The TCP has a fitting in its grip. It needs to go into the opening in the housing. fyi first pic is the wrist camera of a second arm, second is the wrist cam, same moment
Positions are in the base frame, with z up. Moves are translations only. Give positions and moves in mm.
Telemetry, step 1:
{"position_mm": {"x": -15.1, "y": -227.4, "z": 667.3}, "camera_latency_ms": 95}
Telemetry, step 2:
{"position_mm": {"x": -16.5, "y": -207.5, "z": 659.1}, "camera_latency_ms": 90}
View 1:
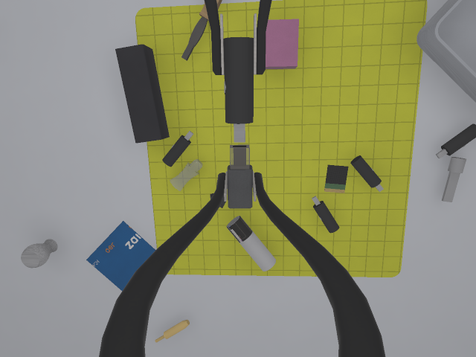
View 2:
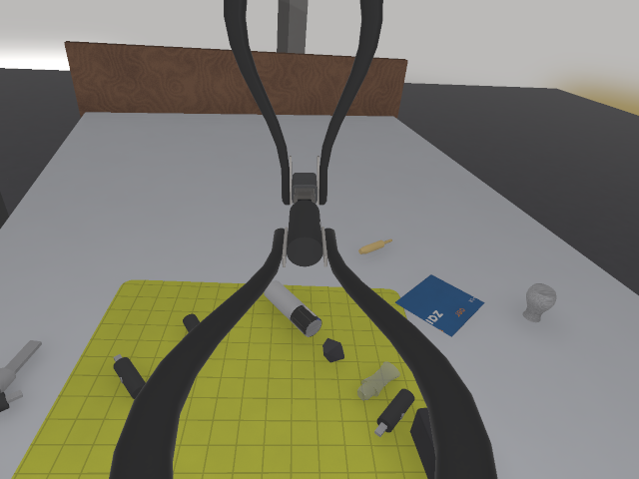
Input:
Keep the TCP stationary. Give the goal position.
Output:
{"x": -16.5, "y": -207.5, "z": 659.1}
